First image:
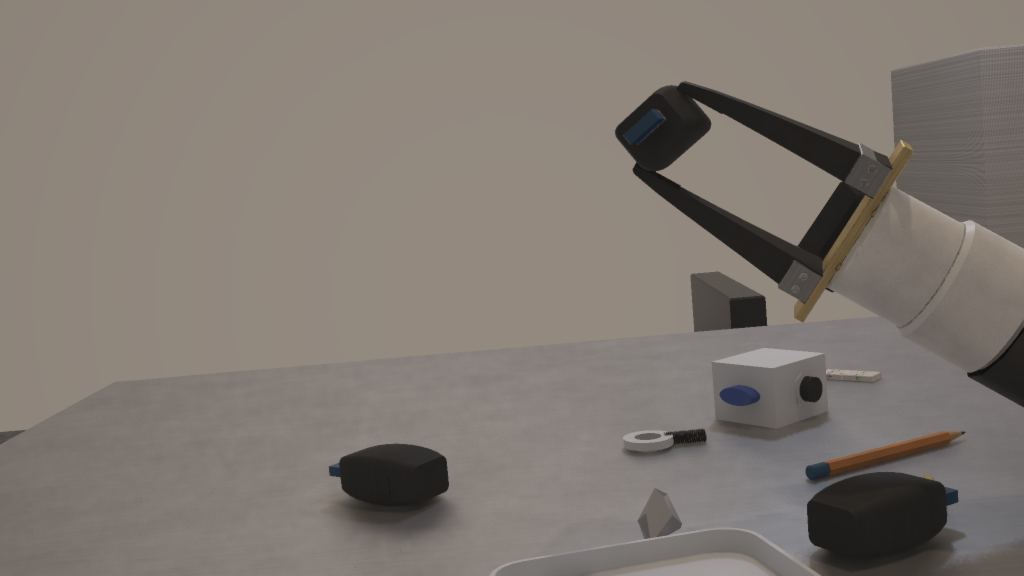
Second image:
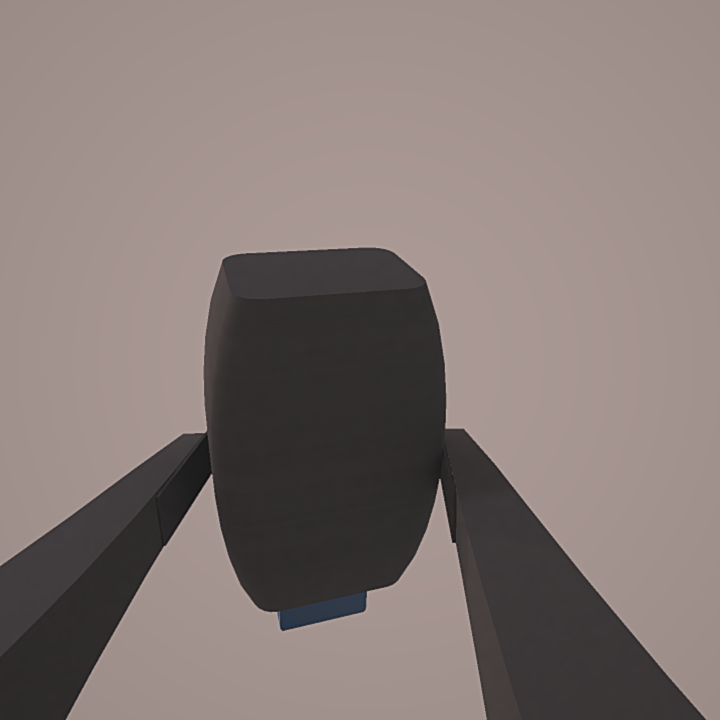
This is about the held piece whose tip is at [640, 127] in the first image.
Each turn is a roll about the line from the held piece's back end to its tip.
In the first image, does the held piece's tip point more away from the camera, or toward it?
toward
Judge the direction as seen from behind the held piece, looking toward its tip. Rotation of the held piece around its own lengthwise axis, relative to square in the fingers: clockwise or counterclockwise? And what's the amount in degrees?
19° counterclockwise
